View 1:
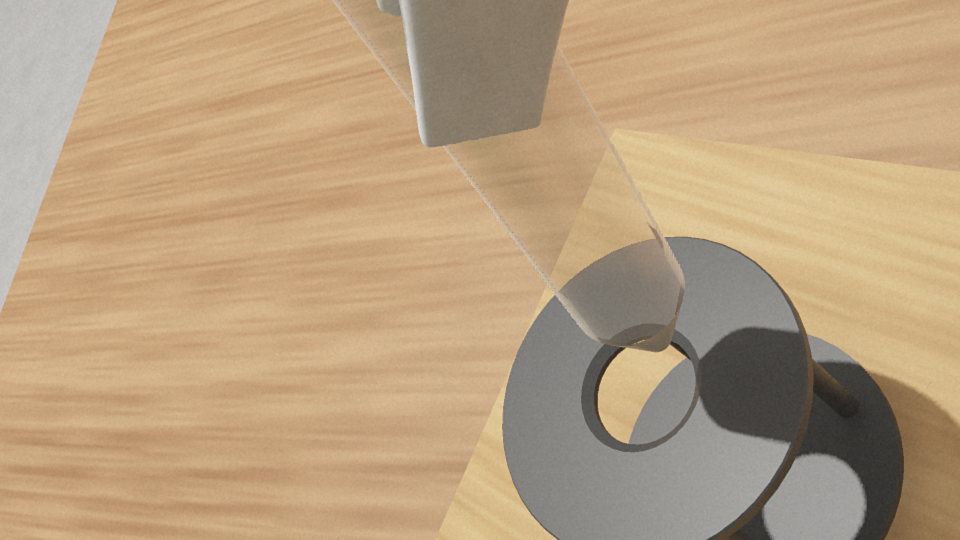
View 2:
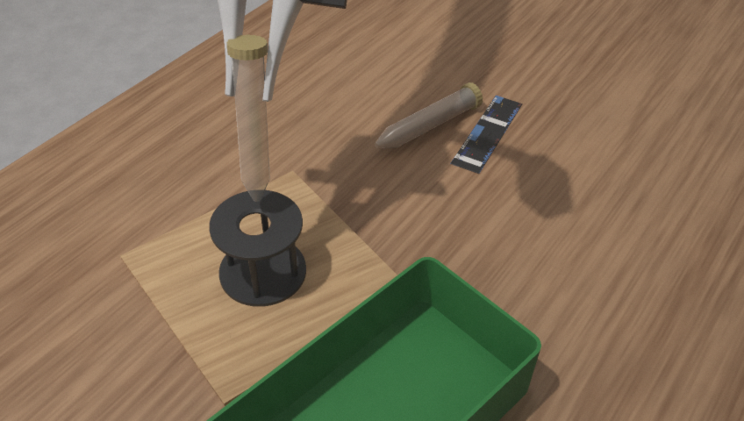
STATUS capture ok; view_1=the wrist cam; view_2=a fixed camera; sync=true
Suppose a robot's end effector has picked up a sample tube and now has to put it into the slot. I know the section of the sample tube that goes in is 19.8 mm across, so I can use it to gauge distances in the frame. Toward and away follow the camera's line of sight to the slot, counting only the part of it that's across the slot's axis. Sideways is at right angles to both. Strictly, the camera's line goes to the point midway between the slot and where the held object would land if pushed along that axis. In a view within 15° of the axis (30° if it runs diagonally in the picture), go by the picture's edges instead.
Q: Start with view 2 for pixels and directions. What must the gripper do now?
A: Tilt the sample tube's tail end 3° left and 11° closer to the camera, pivoting on its leading end. Shift the sample tube 3.7 mm left and 9.9 mm closer to the camera. Then guide it straight in.
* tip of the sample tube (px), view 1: (658, 340)
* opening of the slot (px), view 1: (639, 386)
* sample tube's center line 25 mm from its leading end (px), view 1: (613, 272)
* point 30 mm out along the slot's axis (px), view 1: (556, 330)
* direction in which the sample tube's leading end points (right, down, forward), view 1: [0.41, 0.49, 0.76]
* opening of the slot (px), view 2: (254, 222)
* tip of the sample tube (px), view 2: (257, 199)
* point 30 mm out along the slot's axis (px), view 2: (250, 191)
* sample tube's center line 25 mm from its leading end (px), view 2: (255, 169)
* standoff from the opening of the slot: 11.6 mm
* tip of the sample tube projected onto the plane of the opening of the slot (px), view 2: (258, 211)
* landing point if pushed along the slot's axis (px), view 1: (686, 361)
